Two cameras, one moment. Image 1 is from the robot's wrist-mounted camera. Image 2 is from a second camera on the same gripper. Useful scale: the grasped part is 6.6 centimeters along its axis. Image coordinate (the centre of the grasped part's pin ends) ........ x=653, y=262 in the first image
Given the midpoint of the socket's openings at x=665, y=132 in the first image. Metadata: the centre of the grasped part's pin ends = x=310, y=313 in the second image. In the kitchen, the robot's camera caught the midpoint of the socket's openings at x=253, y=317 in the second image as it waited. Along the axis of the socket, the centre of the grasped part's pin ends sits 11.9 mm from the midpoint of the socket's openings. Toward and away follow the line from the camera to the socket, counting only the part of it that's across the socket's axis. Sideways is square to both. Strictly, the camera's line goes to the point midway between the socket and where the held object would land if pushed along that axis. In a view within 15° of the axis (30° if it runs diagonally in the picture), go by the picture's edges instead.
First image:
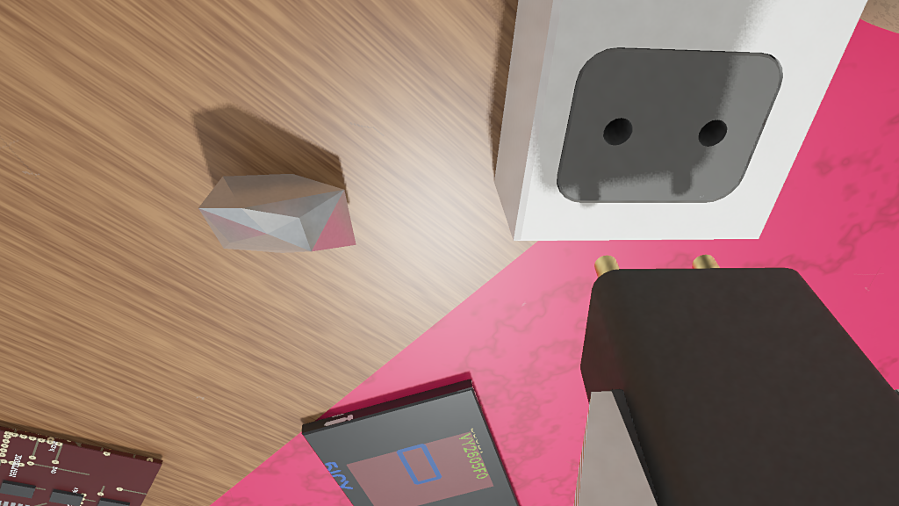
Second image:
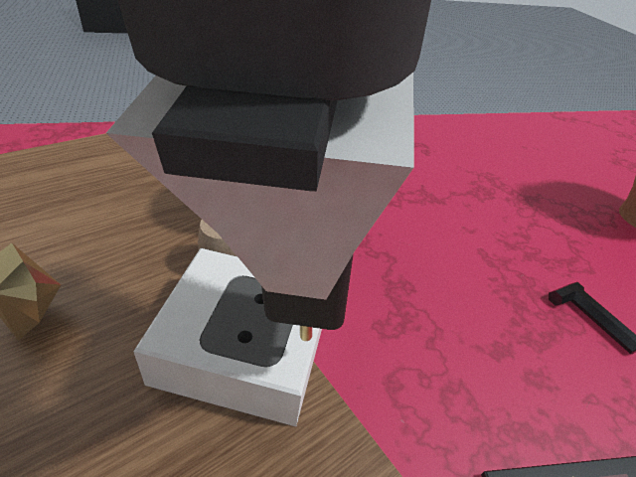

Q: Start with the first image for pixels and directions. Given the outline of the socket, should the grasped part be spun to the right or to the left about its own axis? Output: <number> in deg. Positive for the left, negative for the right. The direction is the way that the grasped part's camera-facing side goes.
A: -4
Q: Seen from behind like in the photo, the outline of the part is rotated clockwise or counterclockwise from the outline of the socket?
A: counterclockwise
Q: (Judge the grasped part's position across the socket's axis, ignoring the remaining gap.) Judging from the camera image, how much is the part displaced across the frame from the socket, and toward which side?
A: 15.6 mm toward the left
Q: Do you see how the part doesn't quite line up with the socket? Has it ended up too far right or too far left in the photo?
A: It's ended up too far left.
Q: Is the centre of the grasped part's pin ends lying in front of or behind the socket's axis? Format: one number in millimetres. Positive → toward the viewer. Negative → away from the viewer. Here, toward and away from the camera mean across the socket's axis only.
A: -15.5
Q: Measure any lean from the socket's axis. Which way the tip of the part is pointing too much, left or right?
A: It points too much to the right.
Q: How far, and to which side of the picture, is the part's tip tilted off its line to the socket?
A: 3° to the right
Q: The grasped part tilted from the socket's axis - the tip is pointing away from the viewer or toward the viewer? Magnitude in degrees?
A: 7 deg away
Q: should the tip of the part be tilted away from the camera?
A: no
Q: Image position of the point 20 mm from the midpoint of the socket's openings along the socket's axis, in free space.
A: x=713, y=187
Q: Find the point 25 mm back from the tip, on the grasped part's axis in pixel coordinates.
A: x=696, y=350
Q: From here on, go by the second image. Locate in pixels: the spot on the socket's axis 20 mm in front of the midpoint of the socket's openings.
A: x=253, y=282
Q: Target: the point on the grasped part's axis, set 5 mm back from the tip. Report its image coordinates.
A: x=310, y=305
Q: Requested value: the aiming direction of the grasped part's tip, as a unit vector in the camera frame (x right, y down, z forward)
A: [-0.02, 0.67, 0.74]
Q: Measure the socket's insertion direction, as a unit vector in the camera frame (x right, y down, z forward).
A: [-0.11, 0.74, 0.67]
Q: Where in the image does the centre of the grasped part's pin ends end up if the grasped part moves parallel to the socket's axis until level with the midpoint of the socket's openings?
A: x=307, y=332
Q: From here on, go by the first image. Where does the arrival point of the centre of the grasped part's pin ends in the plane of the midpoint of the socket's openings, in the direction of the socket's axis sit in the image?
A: x=632, y=227
